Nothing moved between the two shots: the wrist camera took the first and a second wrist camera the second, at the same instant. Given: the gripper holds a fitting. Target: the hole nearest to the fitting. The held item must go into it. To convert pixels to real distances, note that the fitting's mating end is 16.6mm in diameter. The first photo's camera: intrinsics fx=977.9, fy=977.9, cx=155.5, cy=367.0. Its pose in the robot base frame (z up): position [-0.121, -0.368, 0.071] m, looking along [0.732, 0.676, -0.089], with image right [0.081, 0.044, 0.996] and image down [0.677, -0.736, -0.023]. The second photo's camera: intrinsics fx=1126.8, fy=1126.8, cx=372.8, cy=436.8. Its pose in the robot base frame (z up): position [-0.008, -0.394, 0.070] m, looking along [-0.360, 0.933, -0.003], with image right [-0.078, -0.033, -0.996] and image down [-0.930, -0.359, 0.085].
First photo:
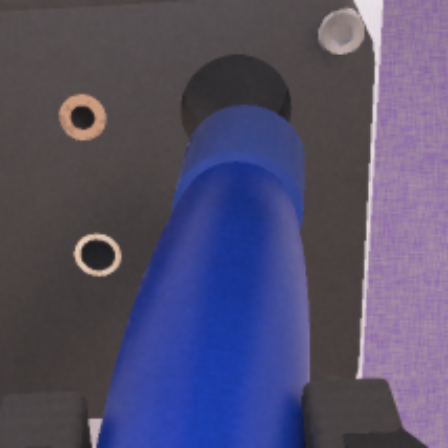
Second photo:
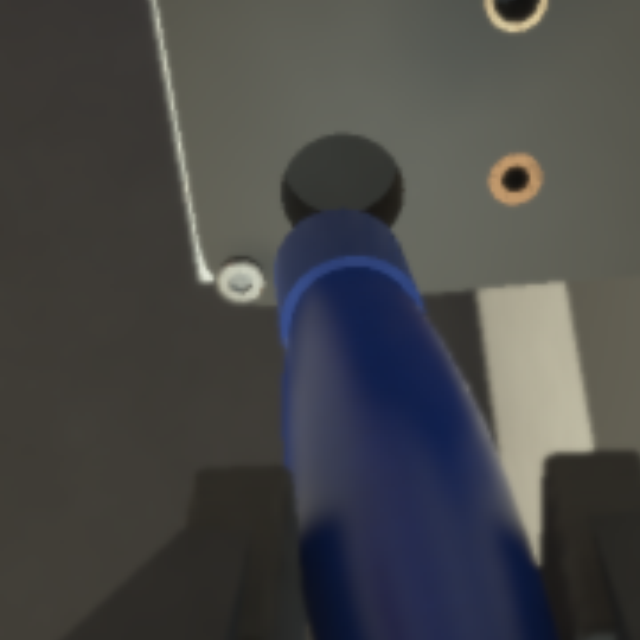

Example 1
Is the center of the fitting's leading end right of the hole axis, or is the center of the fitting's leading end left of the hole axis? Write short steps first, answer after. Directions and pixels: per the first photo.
Tip at [245, 159], hole at [235, 110]
Gap along the axis ≈ 22.6 mm
Pushed straight in, it lands at [243, 107]
Its miss has a component of 7.4 px right
Scale that way ≈ 6.3 px/mm
Offset = 7.4 / 6.3 = 1.2 mm
Final answer: right

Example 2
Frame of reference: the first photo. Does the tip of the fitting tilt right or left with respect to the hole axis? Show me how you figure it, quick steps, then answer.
Tip at [245, 159]
50 mm back along its center line: [212, 374]
If it were straight, that would be at [252, 348]
The difference has a component of 40.9 px left
At about 10.2 px/mm, that's 40.9 / 10.2 = 4.0 mm
Its tail end leans asin(4.0 / 50) = 5° that way, so its tip points right
Final answer: right

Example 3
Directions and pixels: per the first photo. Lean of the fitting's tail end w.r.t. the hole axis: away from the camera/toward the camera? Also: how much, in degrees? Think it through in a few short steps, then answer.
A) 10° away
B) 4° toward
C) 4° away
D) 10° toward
Tip at [245, 159]
50 mm back along its center line: [212, 374]
If it were straight, that would be at [252, 348]
The difference has a component of 26.3 px away from the camera
At about 8.56 px/mm, that's 26.3 / 8.56 = 3.1 mm
Its tail end leans asin(3.1 / 50) = 4° that way, so its tip points toward the camera
Final answer: C

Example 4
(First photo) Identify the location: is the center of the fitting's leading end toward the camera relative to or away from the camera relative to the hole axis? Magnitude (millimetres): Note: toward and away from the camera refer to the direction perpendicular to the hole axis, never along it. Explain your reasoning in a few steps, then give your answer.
The first photo: tip at [245, 159], hole at [235, 110]
The second photo: tip at [339, 269], hole at [342, 193]
Let g be the gap along the axis, d the offset away from the first photo's camera, and s the offset to the right in the first photo
s ≈ 1.2 mm
In the first photo it looks 6.7 mm out along the axis: 0.31 g + 0.95 d - 0.01 s = 6.7
In the second photo it looks 9.3 mm out along the axis: 0.39 g - 0.92 d + 0.02 s = 9.3
Solving: g = 22.9 mm, d = -0.4 mm
Final answer: toward, 0.4 mm
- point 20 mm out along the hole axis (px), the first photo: [236, 156]
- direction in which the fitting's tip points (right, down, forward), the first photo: [0.14, -0.60, 0.79]
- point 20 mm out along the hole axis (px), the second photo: [347, 256]
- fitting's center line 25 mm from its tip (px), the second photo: [362, 360]
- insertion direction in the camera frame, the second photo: [-0.05, -0.58, 0.81]
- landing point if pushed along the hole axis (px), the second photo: [334, 197]
